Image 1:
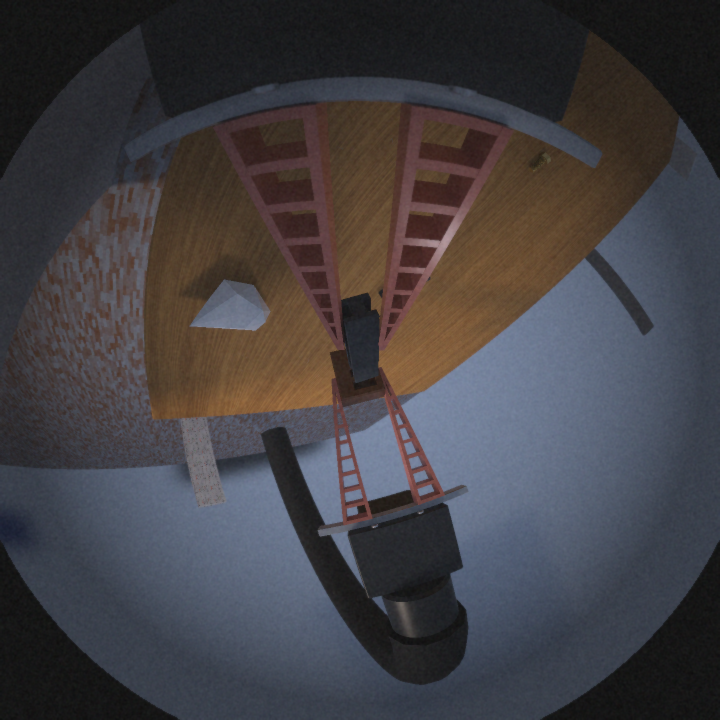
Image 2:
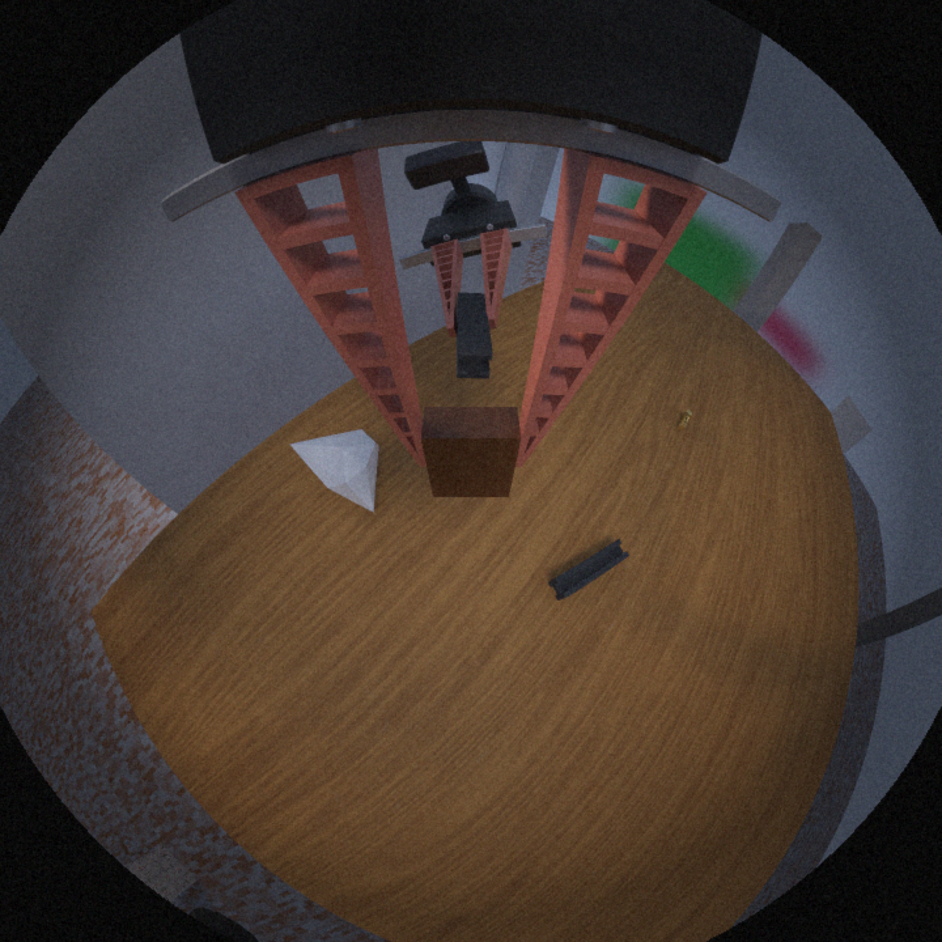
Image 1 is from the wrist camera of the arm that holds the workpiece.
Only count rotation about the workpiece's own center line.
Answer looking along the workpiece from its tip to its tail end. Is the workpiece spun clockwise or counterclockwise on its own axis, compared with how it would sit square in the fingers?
Clockwise
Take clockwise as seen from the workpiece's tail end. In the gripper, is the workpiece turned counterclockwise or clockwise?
Counterclockwise
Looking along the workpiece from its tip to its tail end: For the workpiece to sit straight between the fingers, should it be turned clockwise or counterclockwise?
Counterclockwise
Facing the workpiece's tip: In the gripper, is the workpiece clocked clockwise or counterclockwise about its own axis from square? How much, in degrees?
19° clockwise
